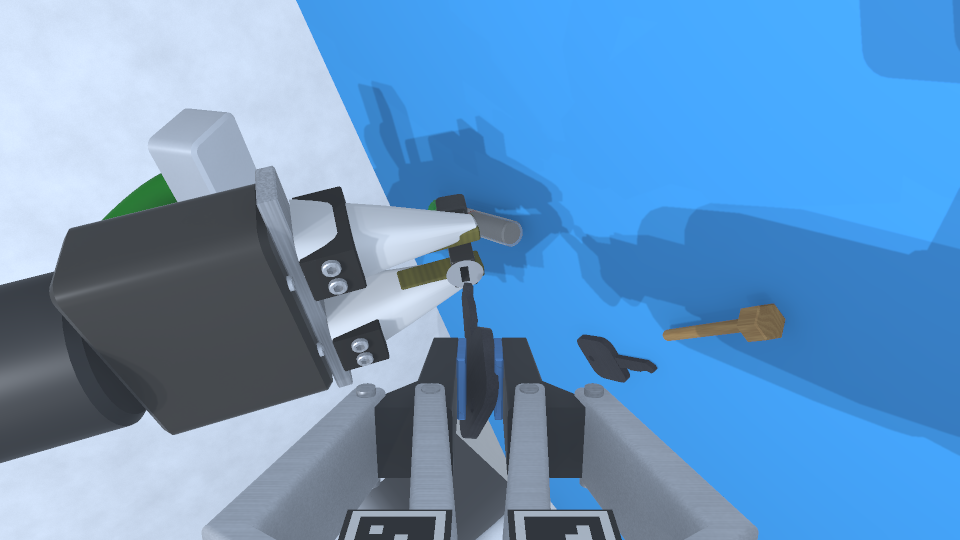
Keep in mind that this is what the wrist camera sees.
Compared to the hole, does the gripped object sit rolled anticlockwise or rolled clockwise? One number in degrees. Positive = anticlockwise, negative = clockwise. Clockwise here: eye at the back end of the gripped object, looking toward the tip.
-22
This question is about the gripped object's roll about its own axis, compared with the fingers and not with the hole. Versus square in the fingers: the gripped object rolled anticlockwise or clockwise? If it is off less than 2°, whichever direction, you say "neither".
Clockwise
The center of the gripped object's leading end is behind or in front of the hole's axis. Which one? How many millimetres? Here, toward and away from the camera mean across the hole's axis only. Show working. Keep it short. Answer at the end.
Tip at [467, 284], hole at [464, 274]
Gap along the axis ≈ 6.6 mm
Pushed straight in, it lands at [464, 271]
Its miss has a component of 3.0 px toward the viewer
Scale that way ≈ 2.04 px/mm
Offset = 3.0 / 2.04 = 1.5 mm
Answer: 1.5 mm in front
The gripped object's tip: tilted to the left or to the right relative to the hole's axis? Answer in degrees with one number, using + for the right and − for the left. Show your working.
Tip at [467, 284]
50 mm back along its center line: [479, 415]
If it were straight, that would be at [494, 411]
The difference has a component of 15.3 px to the left
At about 3.58 px/mm, that's 15.3 / 3.58 = 4.3 mm
Its back end leans asin(4.3 / 50) = 5° that way, so its tip points to the right
Answer: 5
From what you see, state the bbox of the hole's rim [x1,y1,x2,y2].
[459, 265, 470, 282]
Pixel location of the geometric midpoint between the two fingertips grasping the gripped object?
[480, 366]
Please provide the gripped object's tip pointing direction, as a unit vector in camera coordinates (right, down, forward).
[-0.08, -0.72, 0.69]
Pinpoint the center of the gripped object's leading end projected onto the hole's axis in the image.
[467, 287]
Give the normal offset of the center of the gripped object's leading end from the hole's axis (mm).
1.5
